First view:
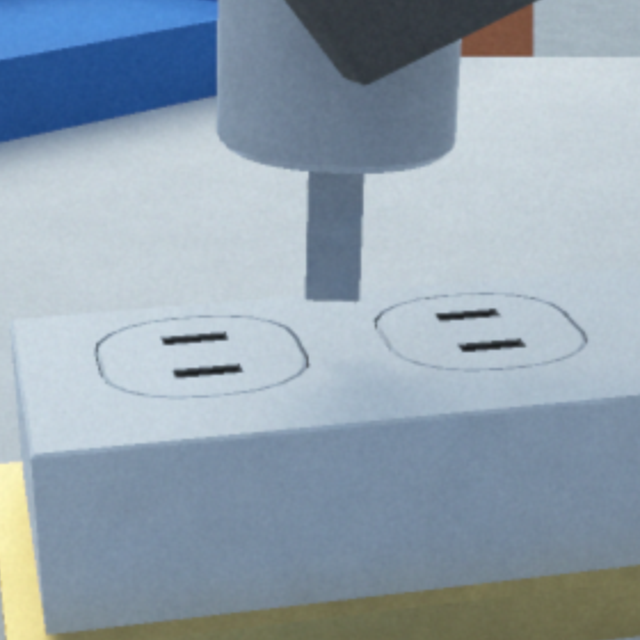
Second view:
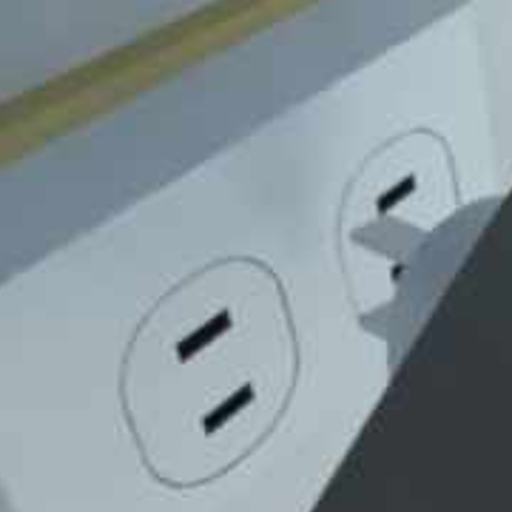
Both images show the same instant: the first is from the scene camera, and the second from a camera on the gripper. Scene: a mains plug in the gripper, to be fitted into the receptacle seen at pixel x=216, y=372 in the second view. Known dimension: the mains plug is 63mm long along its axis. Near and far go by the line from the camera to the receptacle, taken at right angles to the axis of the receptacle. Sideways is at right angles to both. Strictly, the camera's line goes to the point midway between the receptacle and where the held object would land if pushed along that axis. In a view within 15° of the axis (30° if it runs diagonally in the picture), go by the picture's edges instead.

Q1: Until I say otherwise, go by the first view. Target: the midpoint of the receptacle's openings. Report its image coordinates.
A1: (479, 329)

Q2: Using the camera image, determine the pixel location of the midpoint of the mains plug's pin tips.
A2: (332, 282)

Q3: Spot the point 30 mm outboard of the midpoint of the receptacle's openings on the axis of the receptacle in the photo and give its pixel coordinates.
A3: (476, 94)

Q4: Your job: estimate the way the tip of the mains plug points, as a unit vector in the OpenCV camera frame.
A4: [-0.06, 0.93, 0.35]

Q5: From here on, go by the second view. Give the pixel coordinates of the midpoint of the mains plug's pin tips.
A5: (370, 269)

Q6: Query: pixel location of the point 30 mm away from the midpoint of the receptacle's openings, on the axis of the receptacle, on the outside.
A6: (385, 471)

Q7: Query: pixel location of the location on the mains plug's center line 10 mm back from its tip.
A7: (423, 294)

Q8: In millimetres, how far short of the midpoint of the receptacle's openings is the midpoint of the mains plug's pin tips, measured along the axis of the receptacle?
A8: 9.9 mm

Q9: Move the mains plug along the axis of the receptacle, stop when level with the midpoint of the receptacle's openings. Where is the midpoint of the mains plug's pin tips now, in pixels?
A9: (319, 246)

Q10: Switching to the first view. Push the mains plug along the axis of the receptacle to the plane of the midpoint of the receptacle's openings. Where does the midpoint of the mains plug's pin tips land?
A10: (334, 361)

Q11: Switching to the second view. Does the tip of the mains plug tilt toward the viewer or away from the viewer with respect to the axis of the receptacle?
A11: Away

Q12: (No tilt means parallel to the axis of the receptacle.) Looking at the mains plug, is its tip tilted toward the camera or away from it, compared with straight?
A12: away

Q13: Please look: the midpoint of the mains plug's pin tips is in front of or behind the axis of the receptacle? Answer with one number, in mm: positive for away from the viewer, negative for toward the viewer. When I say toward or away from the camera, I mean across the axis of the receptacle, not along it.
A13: 5.2

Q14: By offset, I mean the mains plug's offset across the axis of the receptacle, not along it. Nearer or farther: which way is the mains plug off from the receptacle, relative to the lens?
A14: Farther

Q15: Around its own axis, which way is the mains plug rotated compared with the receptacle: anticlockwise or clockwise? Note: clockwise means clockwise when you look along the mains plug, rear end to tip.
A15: Clockwise

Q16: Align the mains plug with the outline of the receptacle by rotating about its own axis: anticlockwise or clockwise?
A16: Anticlockwise

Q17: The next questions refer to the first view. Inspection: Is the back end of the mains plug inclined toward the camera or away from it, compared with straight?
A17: The back end is inclined 1.9° toward the camera.

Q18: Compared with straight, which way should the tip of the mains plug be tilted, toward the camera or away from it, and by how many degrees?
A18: Toward the camera, 1.9°
